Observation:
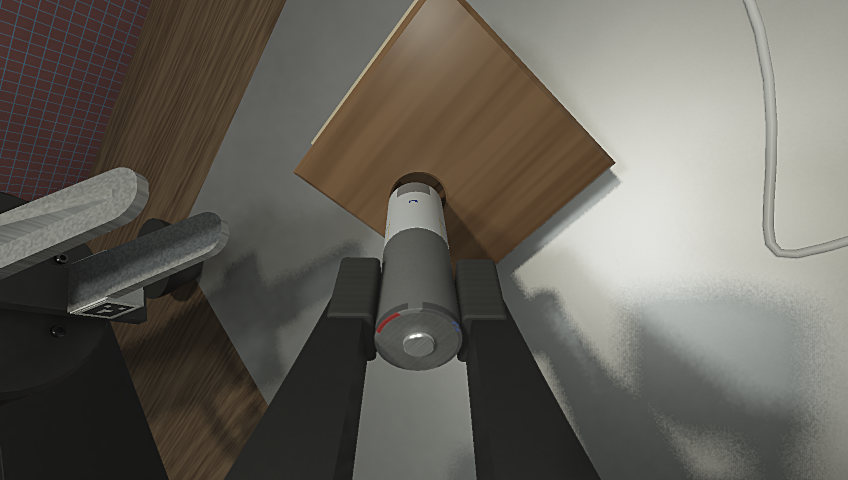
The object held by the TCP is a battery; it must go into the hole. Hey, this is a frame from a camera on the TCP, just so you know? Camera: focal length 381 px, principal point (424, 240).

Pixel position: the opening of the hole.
(419, 199)

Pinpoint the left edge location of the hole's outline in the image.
(392, 199)

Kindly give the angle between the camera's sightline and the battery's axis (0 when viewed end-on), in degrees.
27

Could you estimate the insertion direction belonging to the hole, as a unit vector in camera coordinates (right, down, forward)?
[0.00, -0.51, 0.86]

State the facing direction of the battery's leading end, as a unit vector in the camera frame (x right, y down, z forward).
[-0.03, -0.53, 0.85]

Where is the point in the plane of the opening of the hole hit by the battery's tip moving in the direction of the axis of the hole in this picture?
(415, 203)

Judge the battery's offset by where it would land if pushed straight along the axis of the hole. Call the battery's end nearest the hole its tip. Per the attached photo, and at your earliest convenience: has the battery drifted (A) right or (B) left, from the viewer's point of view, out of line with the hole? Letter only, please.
B

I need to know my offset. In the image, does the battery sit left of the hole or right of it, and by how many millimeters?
Left of it, 1.5 mm

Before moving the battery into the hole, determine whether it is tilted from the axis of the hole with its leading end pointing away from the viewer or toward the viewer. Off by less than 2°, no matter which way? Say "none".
none

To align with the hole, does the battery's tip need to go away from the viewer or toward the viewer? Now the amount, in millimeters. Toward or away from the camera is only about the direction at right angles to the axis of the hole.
1.6 mm toward
